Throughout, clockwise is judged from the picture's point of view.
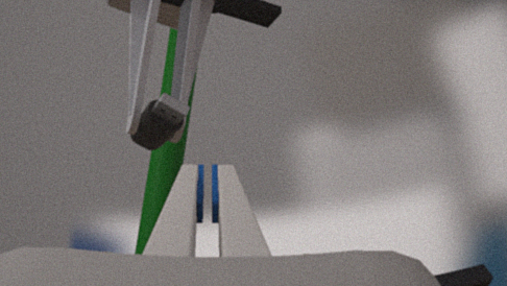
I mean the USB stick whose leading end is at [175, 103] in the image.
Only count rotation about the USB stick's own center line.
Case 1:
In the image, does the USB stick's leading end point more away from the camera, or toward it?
Toward
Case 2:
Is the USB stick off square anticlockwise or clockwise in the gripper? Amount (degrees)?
17.5° clockwise
